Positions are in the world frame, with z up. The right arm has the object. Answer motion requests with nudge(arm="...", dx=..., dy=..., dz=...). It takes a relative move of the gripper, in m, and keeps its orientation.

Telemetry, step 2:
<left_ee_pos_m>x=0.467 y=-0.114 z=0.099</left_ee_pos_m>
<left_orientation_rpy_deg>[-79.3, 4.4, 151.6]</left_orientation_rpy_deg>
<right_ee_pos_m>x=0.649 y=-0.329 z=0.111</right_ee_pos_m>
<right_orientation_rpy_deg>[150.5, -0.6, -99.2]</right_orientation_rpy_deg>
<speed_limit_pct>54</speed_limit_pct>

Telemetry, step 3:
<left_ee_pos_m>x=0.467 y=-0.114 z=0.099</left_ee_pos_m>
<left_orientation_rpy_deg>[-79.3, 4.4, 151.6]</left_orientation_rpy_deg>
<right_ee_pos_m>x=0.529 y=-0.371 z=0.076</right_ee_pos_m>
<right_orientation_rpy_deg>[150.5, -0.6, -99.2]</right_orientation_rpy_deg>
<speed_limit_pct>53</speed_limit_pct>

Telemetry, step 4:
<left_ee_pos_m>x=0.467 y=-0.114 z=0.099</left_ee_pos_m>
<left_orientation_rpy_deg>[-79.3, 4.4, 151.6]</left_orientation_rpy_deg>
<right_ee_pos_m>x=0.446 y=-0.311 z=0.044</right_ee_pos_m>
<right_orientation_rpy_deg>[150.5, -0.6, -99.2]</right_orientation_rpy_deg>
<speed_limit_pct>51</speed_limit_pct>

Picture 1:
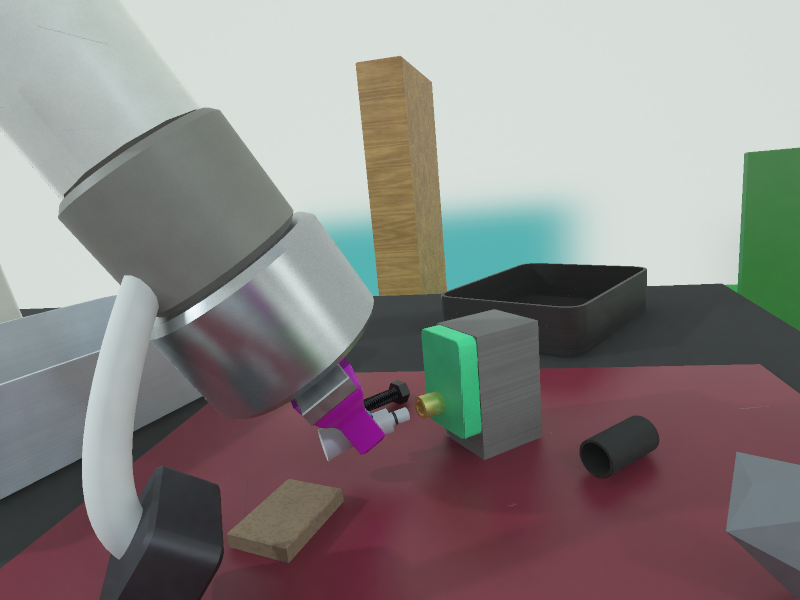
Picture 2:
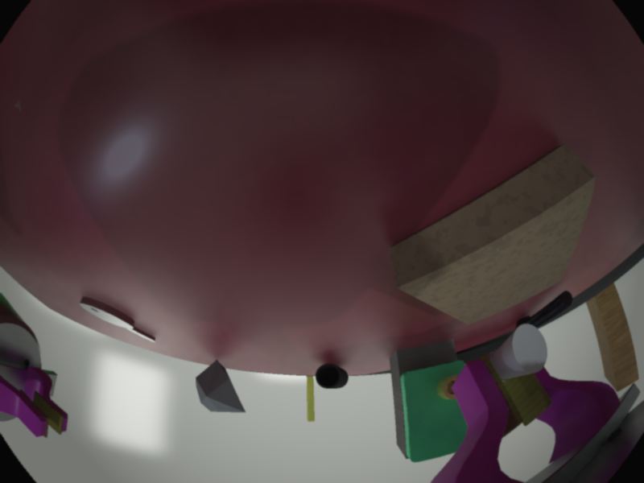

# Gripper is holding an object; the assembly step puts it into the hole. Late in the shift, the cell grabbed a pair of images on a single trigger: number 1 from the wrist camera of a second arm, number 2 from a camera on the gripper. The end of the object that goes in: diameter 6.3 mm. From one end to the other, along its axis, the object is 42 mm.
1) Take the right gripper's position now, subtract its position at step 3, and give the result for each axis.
x=-0.083 y=0.060 z=-0.032
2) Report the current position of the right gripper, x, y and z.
x=0.446 y=-0.311 z=0.044
